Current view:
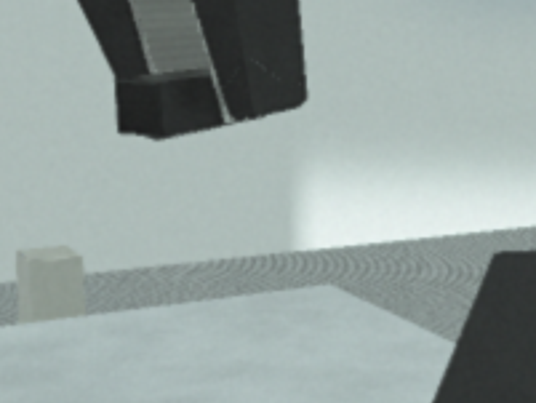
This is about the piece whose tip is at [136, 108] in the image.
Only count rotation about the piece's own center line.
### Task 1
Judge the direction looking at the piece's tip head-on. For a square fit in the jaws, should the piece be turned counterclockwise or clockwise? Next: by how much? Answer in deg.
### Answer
counterclockwise, 16°

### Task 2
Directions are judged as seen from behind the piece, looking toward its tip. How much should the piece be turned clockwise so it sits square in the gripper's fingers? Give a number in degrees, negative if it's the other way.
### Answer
16
